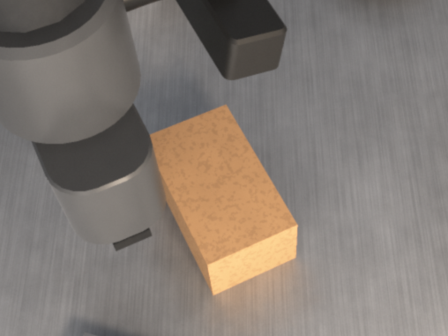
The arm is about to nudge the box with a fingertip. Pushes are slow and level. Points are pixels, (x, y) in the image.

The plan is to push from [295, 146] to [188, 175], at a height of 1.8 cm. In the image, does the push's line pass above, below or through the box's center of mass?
Above it

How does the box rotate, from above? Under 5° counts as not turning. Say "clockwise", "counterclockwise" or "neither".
counterclockwise
